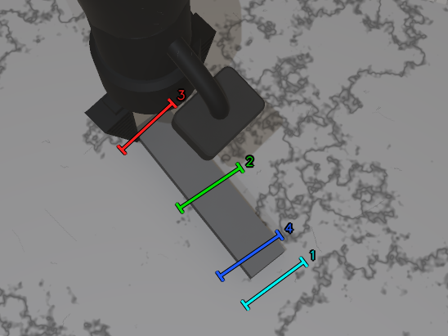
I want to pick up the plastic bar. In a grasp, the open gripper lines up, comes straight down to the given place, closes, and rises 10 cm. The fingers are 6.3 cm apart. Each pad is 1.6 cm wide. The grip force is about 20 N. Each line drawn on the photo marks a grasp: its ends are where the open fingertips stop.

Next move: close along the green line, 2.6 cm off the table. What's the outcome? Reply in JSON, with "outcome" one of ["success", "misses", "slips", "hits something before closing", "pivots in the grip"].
{"outcome": "misses"}
